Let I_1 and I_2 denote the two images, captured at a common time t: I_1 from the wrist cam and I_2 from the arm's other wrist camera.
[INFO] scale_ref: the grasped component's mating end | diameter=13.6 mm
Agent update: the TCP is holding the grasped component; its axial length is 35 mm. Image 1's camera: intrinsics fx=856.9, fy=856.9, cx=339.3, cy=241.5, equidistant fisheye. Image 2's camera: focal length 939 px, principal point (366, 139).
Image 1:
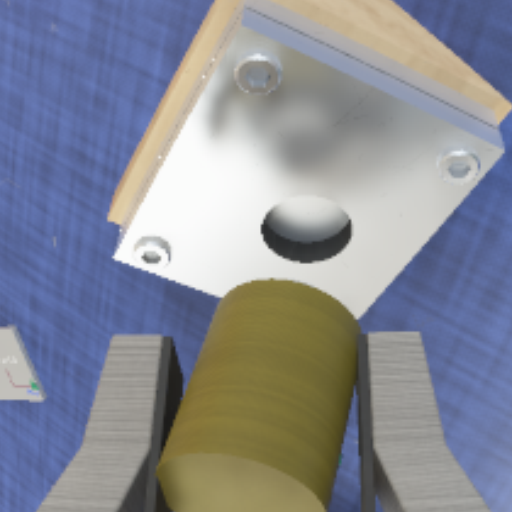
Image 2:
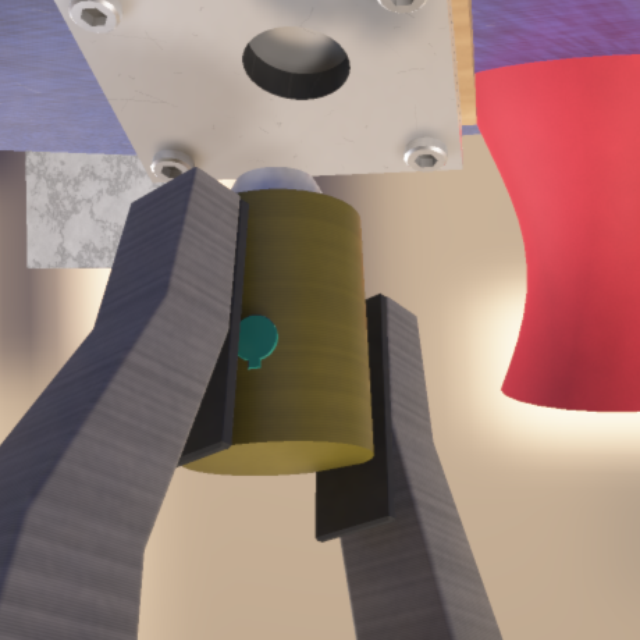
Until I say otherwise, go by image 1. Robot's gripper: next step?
Swing the grasped component's back end 11° right, pivoting on its tip. Move the grasped component 1.5 mm right and 2.5 mm away from the camera. Then slide it straight in.
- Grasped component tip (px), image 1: (296, 304)
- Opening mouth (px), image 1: (306, 230)
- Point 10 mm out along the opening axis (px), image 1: (306, 273)
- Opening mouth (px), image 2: (296, 64)
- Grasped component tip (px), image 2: (275, 184)
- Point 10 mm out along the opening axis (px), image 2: (289, 118)
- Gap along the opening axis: 19.2 mm
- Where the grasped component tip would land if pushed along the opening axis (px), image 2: (289, 77)
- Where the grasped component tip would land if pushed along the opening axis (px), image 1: (298, 219)
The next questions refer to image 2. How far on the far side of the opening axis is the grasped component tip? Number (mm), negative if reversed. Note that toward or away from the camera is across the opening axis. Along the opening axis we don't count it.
+2.8
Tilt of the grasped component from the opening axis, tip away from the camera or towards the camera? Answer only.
Towards
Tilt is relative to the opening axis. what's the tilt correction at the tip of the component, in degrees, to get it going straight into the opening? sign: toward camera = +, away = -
-9°
